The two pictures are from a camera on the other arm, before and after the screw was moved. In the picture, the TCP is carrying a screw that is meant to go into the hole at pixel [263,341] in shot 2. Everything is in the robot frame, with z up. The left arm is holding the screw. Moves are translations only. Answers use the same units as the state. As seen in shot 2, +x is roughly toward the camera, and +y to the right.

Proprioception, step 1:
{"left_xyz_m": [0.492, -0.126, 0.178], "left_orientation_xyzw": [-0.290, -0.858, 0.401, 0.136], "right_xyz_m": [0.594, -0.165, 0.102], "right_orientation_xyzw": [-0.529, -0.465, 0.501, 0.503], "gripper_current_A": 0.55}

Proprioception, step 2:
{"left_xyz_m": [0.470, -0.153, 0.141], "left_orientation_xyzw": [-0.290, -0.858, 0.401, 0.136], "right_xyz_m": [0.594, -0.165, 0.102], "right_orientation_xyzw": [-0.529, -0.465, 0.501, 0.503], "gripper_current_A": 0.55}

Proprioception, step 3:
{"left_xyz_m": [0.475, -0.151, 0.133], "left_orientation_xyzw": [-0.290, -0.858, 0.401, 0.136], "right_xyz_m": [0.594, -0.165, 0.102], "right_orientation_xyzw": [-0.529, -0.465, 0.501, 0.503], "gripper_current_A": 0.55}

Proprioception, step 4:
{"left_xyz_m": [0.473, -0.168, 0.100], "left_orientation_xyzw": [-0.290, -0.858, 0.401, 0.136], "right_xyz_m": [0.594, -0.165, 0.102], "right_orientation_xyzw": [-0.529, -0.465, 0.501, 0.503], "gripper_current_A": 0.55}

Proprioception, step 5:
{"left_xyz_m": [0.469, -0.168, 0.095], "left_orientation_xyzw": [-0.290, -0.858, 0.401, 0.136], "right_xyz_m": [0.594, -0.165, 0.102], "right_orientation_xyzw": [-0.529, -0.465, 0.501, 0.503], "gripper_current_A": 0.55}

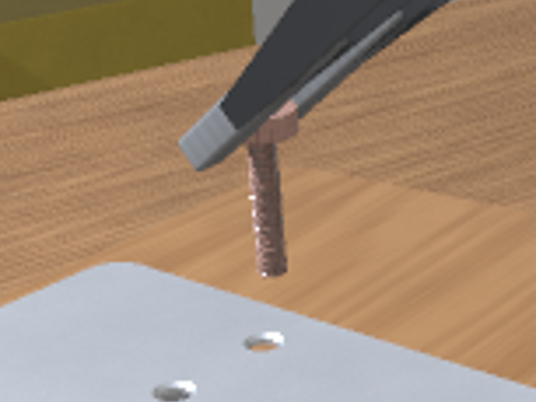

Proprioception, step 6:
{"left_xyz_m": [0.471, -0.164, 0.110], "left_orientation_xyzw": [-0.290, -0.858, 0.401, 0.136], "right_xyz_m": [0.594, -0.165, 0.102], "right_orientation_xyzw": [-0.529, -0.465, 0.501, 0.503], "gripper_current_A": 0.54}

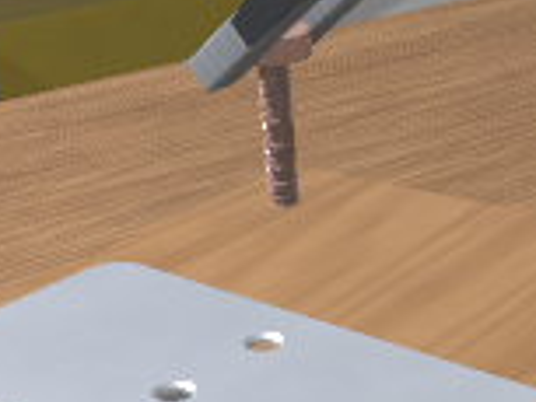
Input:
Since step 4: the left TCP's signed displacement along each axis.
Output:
[-0.002, 0.004, 0.010]
